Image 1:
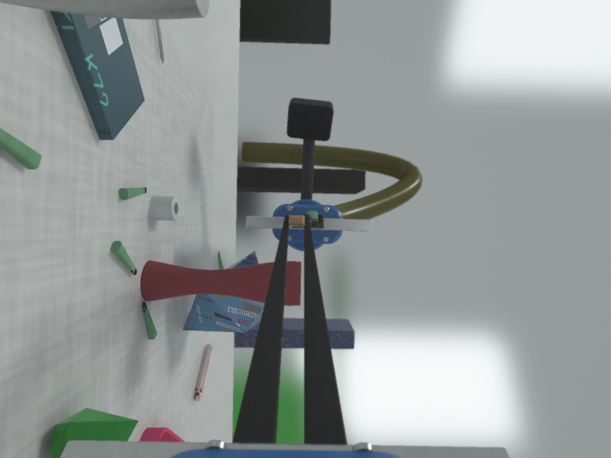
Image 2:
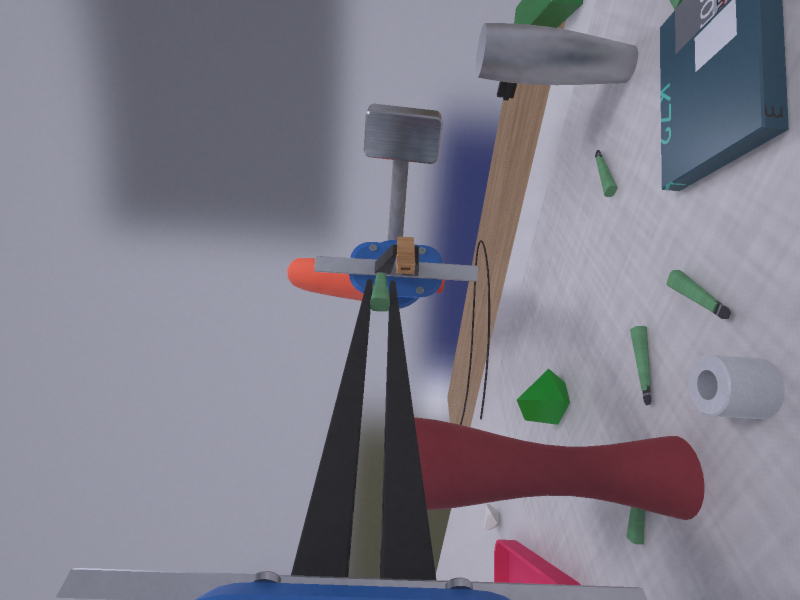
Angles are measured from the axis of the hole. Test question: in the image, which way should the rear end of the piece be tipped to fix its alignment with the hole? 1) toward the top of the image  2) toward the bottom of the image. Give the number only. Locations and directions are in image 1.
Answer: 2

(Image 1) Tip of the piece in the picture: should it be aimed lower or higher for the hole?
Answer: higher

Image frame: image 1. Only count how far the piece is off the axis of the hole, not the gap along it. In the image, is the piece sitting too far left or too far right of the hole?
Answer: Right

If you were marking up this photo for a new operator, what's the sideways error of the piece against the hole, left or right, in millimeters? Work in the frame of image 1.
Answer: Right, 10.4 mm
